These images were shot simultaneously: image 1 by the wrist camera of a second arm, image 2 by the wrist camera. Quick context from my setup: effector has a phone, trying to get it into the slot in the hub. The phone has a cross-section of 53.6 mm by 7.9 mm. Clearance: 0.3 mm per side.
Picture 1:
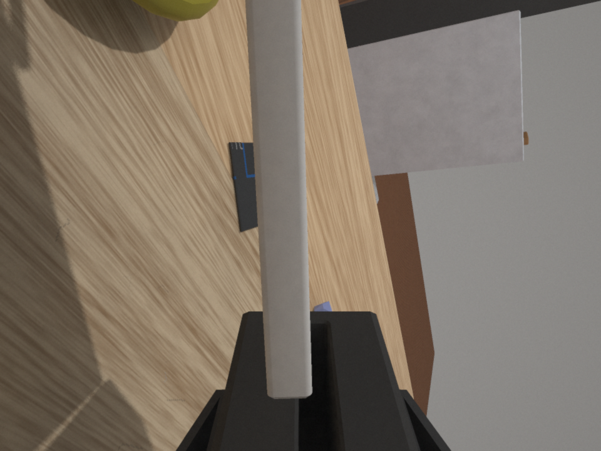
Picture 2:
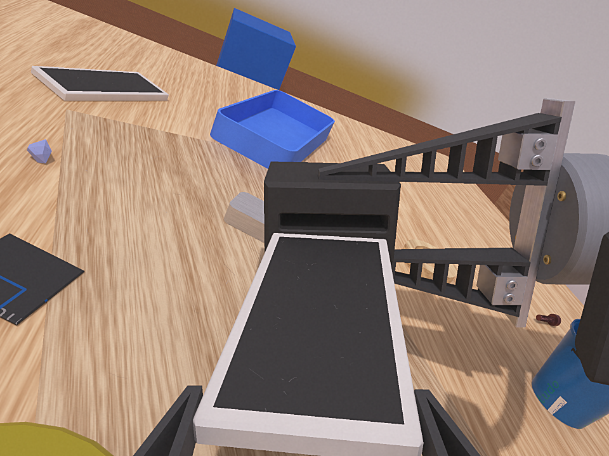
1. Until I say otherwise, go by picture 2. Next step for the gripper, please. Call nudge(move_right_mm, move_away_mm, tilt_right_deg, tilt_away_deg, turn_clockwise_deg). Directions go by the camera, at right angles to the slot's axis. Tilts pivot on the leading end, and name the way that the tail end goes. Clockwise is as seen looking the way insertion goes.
nudge(4.0, -4.9, 6, -1, 0)
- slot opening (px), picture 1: (316, 383)
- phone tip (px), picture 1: (292, 329)
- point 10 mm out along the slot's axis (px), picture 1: (316, 347)
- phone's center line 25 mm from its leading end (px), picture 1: (288, 225)
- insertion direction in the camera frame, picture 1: [0.00, 0.94, 0.34]
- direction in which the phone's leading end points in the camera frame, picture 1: [0.03, 0.97, 0.24]
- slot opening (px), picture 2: (334, 222)
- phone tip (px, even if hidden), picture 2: (328, 242)
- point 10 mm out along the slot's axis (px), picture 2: (335, 229)
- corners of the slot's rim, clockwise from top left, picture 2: (279, 213), (389, 216), (387, 231), (279, 229)
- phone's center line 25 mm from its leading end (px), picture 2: (326, 266)
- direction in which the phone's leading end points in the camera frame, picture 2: [0.10, -0.37, 0.93]
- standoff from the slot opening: 13 mm
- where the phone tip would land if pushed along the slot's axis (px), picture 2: (327, 233)
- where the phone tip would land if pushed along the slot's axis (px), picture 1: (293, 375)
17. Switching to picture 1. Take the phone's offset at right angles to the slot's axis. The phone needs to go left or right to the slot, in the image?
Right
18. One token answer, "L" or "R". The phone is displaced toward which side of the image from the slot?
L
